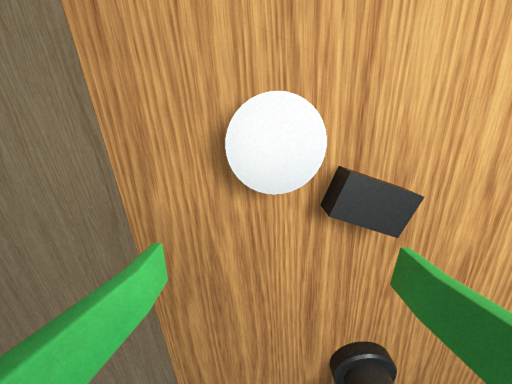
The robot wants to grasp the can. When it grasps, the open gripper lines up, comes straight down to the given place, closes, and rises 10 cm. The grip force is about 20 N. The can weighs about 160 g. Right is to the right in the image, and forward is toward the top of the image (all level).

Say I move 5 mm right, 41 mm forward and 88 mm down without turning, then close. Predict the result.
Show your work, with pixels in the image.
Open fingertips: (211, 152) and (342, 153)
Their height above the table: 39 mm
Way in: clear.
Between the pads: nothing. They close 4 mm short of it.
Answer: The fingers miss it, and close on air.

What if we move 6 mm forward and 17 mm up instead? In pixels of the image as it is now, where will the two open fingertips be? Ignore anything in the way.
(142, 280) and (427, 286)

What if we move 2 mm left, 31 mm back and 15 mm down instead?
(180, 288) and (362, 292)
